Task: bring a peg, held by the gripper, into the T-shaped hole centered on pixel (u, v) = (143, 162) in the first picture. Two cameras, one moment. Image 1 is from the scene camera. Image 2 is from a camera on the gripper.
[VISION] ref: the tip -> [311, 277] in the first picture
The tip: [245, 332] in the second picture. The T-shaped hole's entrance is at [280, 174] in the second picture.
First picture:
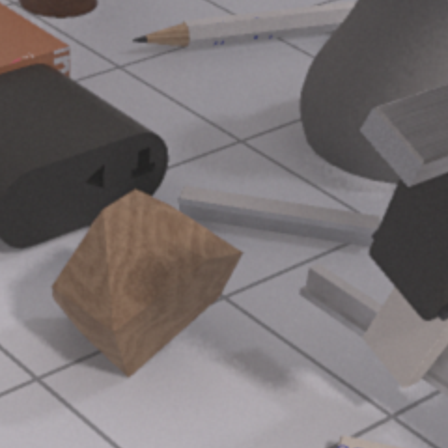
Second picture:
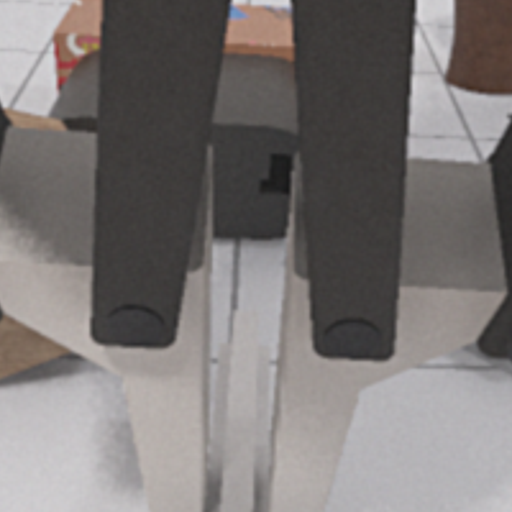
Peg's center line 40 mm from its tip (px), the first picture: [433, 359]
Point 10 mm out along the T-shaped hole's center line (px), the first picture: [166, 177]
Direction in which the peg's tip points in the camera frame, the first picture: [-0.62, -0.53, 0.59]
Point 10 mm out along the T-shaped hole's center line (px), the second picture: [280, 193]
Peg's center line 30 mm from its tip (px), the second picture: [239, 457]
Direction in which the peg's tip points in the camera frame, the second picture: [-0.06, -0.56, 0.83]
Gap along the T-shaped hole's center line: 0.0711 m
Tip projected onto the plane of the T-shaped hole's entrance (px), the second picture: [254, 154]
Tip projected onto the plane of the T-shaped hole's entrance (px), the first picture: [129, 155]
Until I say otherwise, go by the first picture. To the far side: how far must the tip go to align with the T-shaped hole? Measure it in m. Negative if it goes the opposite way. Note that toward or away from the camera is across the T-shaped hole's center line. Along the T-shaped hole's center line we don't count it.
+0.0063
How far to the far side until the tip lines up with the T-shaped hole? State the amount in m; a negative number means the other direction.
+0.0063
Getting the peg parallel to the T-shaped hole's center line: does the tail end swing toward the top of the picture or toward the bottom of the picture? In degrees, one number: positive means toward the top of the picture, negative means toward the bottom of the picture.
0
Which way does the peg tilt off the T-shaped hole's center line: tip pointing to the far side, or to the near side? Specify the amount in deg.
0 degrees
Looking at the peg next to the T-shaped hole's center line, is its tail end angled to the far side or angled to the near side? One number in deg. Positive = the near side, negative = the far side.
0
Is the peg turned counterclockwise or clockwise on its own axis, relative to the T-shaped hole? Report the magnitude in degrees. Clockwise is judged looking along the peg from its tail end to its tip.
Clockwise, 2 degrees
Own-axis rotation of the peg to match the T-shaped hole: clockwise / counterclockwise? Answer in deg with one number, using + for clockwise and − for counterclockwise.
-2
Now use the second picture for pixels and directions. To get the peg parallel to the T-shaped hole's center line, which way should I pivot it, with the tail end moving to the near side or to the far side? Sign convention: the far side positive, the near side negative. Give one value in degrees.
0
